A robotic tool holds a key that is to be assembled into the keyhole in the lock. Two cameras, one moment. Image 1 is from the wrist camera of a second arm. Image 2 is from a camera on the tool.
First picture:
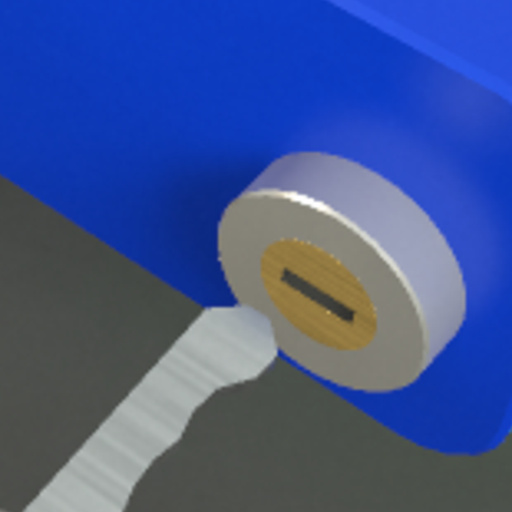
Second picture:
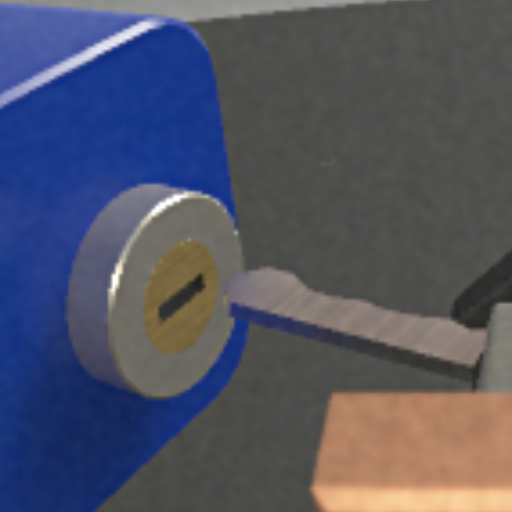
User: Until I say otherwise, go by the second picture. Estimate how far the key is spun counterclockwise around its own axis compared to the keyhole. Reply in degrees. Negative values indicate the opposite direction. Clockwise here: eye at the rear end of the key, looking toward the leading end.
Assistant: -2

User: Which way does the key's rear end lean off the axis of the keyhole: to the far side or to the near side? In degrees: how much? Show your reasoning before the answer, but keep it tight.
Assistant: If it were straight, the key would be seen about 55° from end-on
It's seen about 57° from end-on
Its rear end leans 57 - 55 = 2° to the far side, so its leading end points to the near side
Answer: Far side, 2°

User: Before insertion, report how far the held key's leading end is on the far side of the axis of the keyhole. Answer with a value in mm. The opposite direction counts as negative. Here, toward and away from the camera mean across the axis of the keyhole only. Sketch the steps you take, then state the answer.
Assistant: The second picture: leading end at (229, 286), keyhole at (181, 297)
The first picture: leading end at (257, 317), keyhole at (317, 295)
Let g be the gap along the axis, d the offset away from the second picture's camera, and s the offset downward in the second picture
s ≈ -2.9 mm
In the second picture it looks 5.2 mm out along the axis: 0.79 g + 0.61 d + 0.01 s = 5.2
In the first picture it looks -2.8 mm across the axis (right is positive): 0.94 d - 0.35 s = -2.8
Solving: g = 9.8 mm, d = -4.1 mm
Answer: -4.1
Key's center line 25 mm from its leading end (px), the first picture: (109, 487)
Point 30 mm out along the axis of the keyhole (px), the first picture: (141, 481)
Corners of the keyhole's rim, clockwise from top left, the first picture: (283, 266), (355, 311), (351, 325), (281, 280)
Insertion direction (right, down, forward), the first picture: [0.65, -0.60, 0.47]
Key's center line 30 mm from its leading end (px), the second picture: (456, 345)
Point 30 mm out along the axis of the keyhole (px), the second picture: (383, 353)
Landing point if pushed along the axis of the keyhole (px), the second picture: (168, 270)
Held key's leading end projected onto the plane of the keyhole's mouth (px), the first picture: (312, 260)
